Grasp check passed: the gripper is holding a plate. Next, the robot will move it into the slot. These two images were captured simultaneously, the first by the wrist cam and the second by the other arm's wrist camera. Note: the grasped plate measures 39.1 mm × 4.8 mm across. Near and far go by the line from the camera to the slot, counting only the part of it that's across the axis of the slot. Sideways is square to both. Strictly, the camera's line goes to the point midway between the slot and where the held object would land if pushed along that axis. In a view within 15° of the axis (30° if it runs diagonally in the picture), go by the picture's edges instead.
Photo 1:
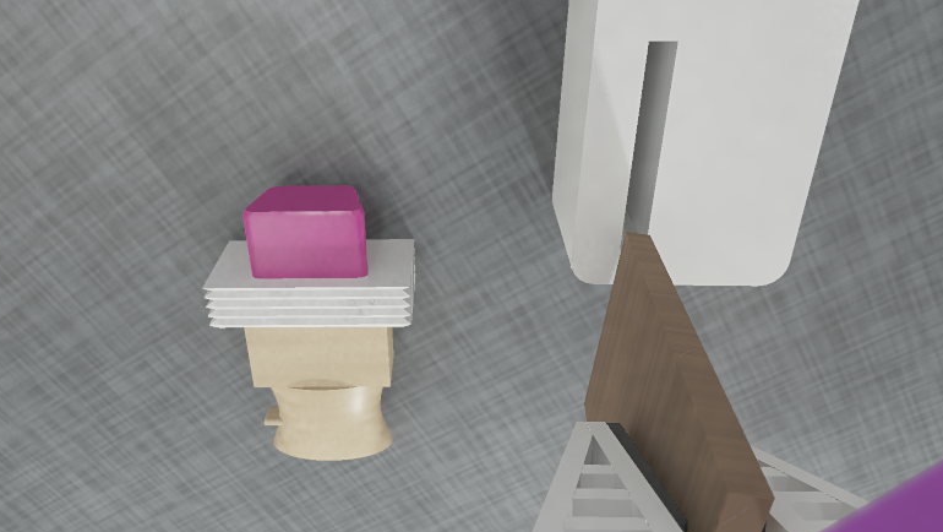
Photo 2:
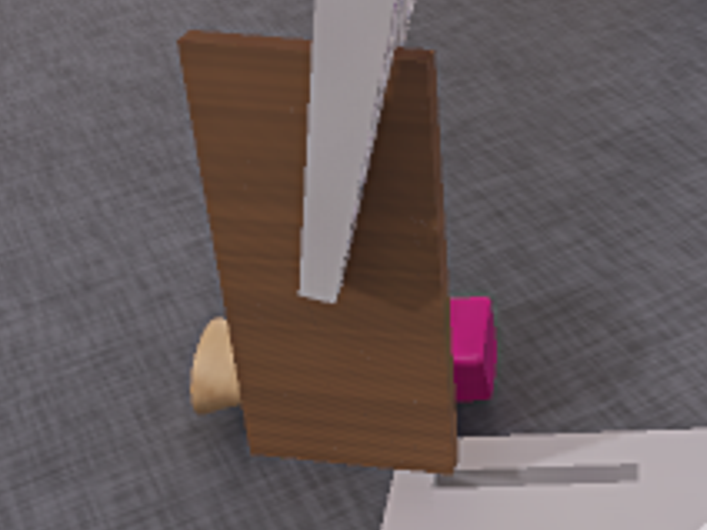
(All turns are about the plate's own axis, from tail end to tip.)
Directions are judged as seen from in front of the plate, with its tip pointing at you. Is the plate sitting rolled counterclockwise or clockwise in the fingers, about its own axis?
counterclockwise

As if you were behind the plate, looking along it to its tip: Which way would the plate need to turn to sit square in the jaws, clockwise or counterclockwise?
counterclockwise

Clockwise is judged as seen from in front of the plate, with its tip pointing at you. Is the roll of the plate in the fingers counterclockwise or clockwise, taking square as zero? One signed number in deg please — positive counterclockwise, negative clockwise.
7

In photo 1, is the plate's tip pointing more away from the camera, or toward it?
away

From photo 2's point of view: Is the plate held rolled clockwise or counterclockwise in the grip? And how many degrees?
clockwise, 7°
